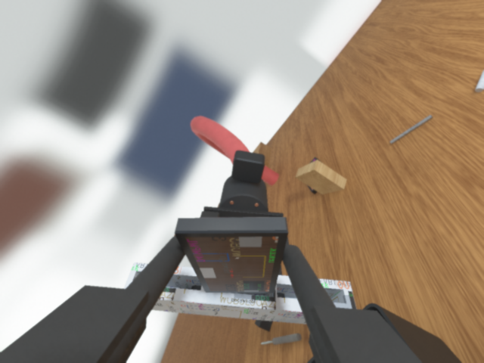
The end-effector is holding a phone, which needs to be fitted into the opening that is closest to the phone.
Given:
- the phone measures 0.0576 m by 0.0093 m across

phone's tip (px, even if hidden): (239, 287)
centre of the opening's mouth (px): (239, 286)
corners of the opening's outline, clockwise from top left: (206, 277), (273, 283), (273, 297), (204, 290)
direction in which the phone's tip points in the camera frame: [0.04, 0.67, 0.74]
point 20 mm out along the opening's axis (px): (240, 278)
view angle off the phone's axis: 17 degrees
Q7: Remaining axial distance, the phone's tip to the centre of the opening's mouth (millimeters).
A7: Hard to tell from this far: probably 0 to 21 mm. A closer look would settle it.
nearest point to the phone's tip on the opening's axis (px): (239, 285)
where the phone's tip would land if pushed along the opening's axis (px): (239, 288)
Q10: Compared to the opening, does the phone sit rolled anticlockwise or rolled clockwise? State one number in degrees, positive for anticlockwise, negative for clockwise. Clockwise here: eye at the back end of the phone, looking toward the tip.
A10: 3
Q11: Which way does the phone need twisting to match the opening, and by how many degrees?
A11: Clockwise, 3°
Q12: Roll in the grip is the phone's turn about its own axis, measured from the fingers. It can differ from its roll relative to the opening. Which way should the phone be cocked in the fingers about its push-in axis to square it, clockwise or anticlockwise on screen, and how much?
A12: clockwise, 3°
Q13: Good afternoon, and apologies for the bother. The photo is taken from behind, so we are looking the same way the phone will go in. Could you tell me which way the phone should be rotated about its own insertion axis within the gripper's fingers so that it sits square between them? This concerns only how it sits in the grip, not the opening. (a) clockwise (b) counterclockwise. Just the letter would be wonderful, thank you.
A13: a
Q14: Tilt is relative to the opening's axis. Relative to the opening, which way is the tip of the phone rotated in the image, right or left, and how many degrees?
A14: Right, 6 degrees
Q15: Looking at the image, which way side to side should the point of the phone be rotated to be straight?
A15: Left
